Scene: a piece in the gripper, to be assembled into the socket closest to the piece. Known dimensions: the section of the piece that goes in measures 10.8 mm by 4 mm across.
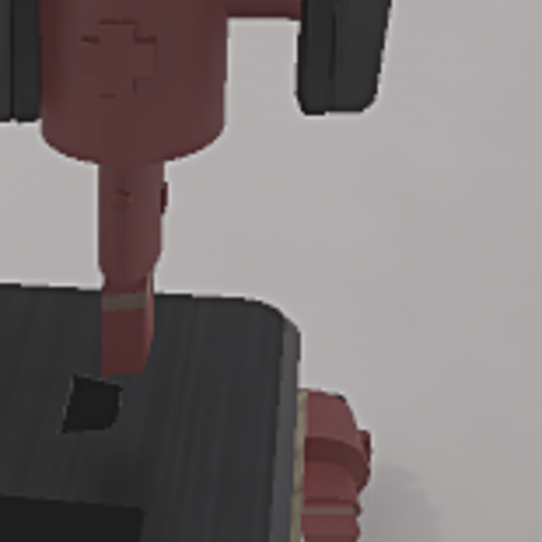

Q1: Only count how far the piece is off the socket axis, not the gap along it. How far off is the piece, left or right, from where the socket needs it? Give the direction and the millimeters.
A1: 3.5 mm right

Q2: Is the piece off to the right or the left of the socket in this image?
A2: The right

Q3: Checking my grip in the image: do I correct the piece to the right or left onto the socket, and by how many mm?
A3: Left, 3.5 mm

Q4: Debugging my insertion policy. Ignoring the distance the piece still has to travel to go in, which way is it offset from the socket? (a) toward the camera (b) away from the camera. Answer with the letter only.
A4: a
